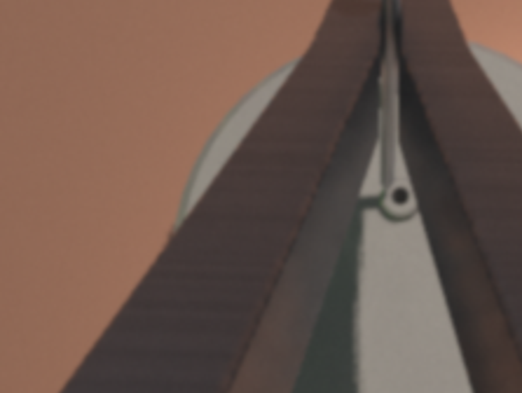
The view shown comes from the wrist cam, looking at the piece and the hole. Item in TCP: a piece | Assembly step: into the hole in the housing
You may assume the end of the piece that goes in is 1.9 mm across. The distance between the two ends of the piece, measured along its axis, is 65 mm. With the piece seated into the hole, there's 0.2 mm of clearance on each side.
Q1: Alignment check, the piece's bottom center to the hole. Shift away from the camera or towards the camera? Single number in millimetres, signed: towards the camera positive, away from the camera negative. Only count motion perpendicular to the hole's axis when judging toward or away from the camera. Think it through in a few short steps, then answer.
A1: Bottom at [386, 189], hole at [400, 195]
Gap along the axis ≈ 1.4 mm
Pushed straight in, it lands at [387, 193]
Its miss has a component of 3.2 px away from the camera
Scale that way ≈ 7.26 px/mm
Offset = 3.2 / 7.26 = 0.4 mm
Answer: 0.4
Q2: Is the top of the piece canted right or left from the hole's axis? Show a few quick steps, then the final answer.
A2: Bottom at [386, 189]
30 mm back along its center line: [389, 84]
If it were straight, that would be at [381, 99]
The difference has a component of 8.5 px right
At about 8.66 px/mm, that's 8.5 / 8.66 = 1.0 mm
Its top leans asin(1.0 / 30) = 2° that way, so its bottom points left
Answer: Right
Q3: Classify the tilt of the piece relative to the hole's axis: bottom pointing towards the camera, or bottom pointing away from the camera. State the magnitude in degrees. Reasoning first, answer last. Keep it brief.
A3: Bottom at [386, 189]
30 mm back along its center line: [389, 84]
If it were straight, that would be at [381, 99]
The difference has a component of 14.8 px away from the camera
At about 8.09 px/mm, that's 14.8 / 8.09 = 1.8 mm
Its top leans asin(1.8 / 30) = 3° that way, so its bottom points towards the camera
Answer: 3° towards
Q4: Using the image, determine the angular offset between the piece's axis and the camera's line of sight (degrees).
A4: 23
